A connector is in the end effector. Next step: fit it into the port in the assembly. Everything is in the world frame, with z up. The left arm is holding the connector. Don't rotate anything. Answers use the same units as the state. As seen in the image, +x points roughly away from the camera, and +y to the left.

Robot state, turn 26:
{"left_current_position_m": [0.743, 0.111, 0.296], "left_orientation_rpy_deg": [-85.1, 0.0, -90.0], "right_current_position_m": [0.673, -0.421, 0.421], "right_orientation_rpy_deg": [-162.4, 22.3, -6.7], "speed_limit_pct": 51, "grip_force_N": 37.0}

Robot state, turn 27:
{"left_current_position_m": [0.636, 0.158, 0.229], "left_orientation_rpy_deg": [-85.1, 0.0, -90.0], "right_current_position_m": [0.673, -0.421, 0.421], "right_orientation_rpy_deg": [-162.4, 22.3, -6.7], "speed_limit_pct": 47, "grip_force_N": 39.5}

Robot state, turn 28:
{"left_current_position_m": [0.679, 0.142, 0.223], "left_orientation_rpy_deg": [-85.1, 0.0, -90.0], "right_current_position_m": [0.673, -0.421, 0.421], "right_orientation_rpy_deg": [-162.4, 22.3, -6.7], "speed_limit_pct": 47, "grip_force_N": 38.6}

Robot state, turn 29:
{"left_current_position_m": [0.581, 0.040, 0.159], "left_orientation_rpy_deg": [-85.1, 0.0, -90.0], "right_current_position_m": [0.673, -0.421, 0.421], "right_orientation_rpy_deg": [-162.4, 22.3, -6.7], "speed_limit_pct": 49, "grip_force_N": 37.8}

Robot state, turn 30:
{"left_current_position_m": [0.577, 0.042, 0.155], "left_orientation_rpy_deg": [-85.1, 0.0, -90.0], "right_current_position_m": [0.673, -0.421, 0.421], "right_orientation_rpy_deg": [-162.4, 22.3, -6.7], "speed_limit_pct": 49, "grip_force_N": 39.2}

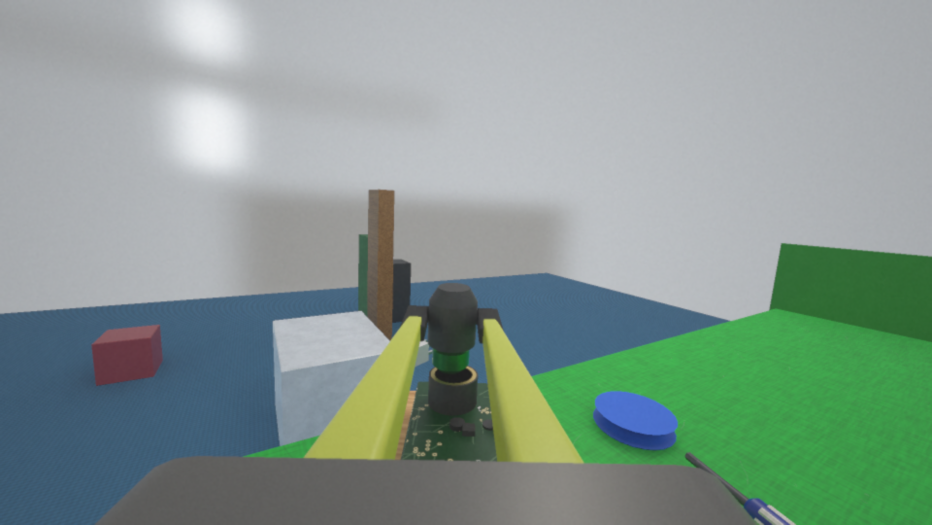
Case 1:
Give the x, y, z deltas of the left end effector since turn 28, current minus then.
[-0.102, -0.100, -0.068]
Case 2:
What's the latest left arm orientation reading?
[-85.1, 0.0, -90.0]
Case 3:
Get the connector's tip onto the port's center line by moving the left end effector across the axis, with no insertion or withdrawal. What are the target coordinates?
[0.574, 0.040, 0.155]
